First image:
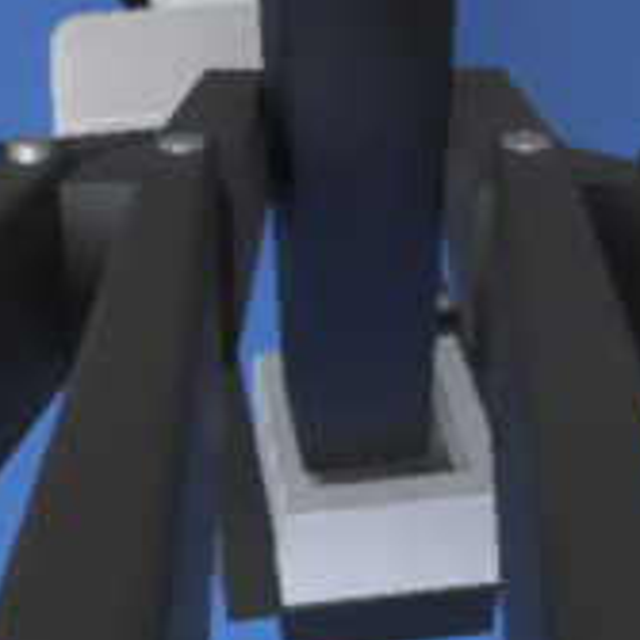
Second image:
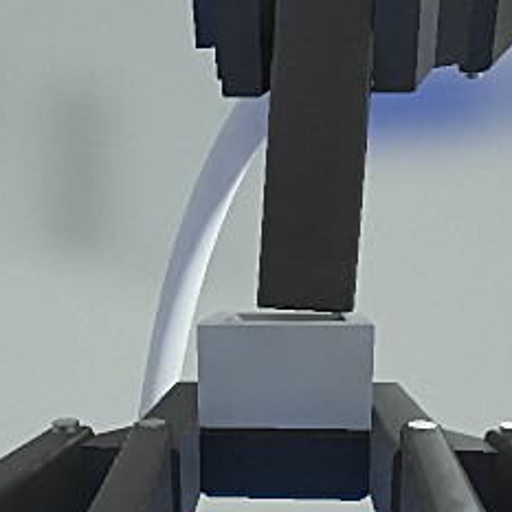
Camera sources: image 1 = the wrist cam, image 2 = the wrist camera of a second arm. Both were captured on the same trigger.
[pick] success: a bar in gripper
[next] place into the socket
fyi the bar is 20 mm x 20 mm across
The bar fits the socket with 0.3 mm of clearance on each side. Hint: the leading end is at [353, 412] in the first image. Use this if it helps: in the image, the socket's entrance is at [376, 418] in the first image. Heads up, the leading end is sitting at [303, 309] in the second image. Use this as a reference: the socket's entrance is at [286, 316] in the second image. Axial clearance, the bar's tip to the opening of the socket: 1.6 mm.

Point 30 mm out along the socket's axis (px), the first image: [385, 277]
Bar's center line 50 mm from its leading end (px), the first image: [352, 184]
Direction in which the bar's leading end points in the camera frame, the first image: [0.07, 0.76, 0.64]
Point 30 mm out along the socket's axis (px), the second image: [288, 172]
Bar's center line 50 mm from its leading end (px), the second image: [320, 68]
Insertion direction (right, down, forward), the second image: [0.01, 0.98, 0.21]
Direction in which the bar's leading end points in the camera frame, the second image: [-0.06, 0.99, 0.11]
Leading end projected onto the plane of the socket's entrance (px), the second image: [303, 316]
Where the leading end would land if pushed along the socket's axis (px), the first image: [353, 419]
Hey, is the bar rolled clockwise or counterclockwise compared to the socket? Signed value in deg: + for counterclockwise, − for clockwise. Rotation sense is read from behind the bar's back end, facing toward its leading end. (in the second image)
1.8
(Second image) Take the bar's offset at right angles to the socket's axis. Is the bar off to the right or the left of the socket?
It's off to the right.
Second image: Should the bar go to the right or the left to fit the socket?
It should go to the left.
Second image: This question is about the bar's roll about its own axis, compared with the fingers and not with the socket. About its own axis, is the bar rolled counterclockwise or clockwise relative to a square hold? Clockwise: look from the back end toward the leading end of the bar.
Counterclockwise
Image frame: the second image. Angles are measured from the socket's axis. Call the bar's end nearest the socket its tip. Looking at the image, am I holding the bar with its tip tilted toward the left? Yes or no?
Yes
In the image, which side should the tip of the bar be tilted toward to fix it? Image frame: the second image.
Right
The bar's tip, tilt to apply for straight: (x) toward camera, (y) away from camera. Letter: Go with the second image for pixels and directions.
y
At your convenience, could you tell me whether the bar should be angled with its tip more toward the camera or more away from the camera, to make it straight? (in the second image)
Away
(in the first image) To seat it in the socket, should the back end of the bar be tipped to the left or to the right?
right
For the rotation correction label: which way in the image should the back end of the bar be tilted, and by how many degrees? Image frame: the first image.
Right, 1.7°
